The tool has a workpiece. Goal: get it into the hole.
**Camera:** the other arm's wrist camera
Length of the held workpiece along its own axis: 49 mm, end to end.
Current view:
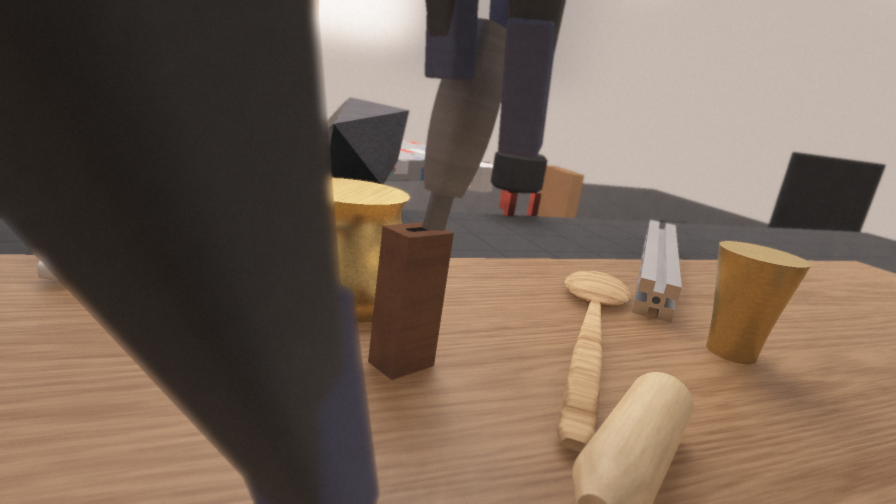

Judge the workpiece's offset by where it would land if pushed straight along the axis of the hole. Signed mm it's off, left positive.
-3.7 mm

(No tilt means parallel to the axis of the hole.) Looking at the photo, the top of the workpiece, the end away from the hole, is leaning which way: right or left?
right

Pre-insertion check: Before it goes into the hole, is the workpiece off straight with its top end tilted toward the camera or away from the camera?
Its top end is tilted 3° away from the camera.

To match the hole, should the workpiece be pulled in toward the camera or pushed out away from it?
Pushed out

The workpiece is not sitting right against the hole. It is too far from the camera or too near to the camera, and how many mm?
Too near to the camera, by 4.0 mm.
